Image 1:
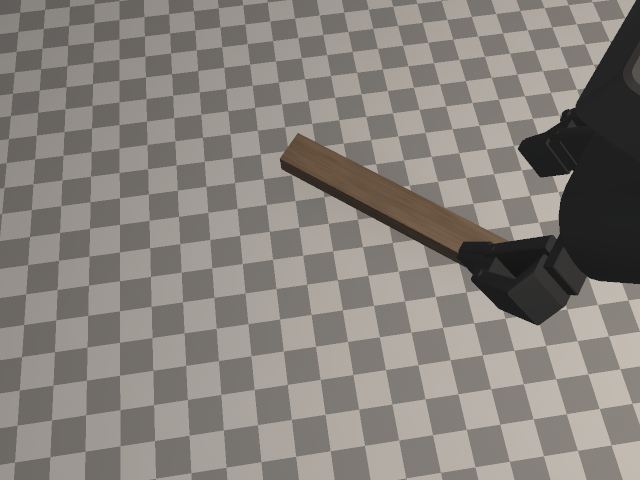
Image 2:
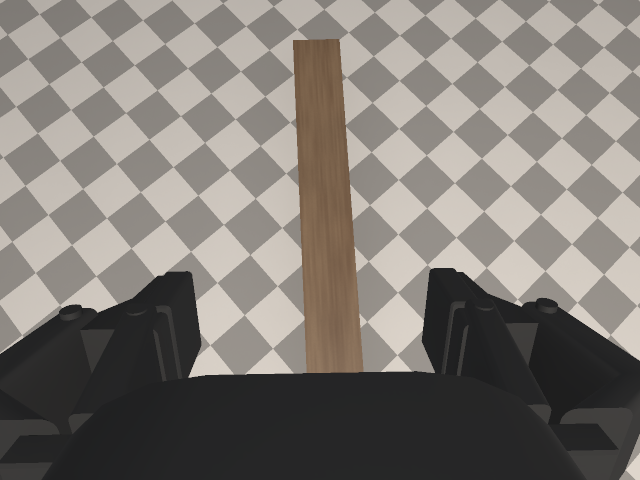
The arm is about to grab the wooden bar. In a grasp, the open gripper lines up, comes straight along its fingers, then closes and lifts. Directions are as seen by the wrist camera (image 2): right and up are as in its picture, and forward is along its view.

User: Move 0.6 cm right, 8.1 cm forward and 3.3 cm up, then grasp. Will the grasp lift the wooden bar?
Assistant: No.

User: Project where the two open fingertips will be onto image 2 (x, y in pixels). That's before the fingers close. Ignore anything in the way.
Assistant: (259, 215) and (395, 214)
